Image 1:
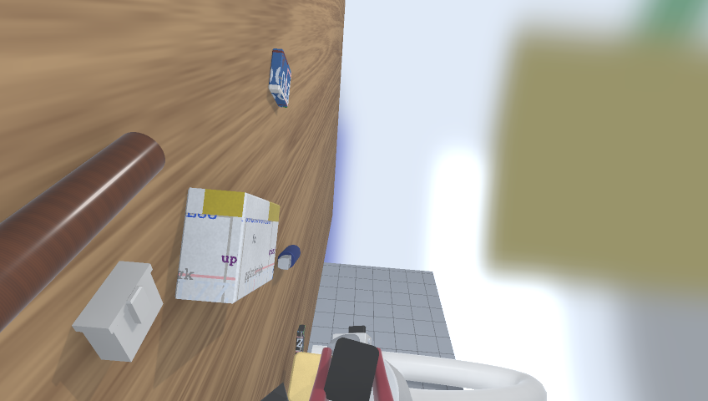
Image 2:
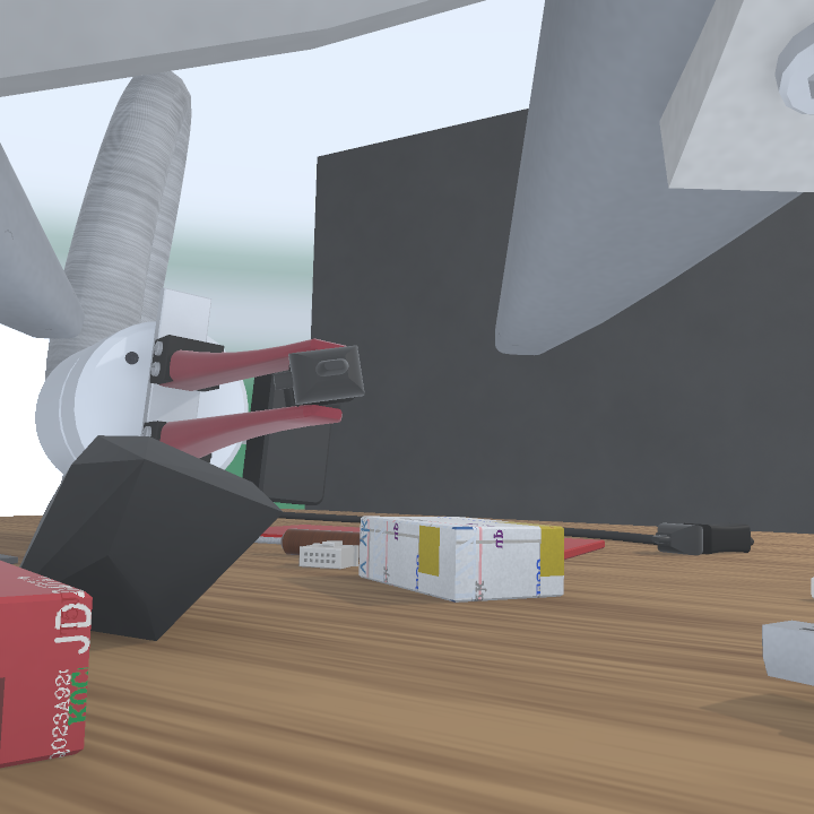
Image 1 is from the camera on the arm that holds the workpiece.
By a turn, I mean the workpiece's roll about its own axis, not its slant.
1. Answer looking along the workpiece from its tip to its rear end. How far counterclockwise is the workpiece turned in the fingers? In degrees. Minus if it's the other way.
+14

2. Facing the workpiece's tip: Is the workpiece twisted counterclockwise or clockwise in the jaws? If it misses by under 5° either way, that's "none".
Counterclockwise

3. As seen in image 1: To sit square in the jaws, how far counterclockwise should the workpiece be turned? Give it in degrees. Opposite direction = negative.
+14
